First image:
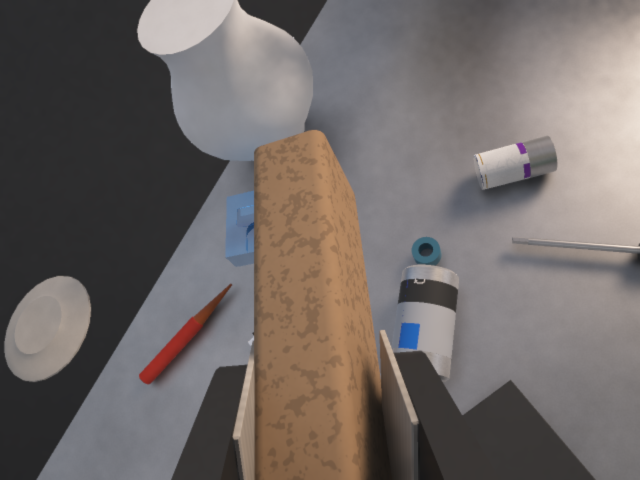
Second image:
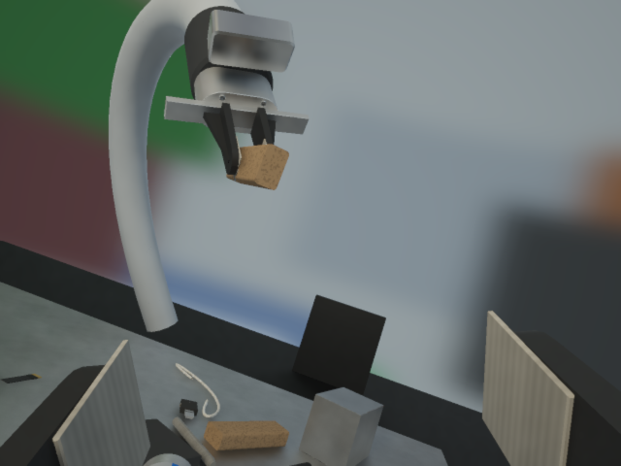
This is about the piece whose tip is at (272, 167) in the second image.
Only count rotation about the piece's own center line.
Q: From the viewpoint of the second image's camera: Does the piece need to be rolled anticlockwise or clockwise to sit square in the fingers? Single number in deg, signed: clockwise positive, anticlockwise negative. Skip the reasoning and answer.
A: -18

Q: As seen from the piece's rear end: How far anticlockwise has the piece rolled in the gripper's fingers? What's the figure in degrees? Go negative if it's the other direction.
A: +18

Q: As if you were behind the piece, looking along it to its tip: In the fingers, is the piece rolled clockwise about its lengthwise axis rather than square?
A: no

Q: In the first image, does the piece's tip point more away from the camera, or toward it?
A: away
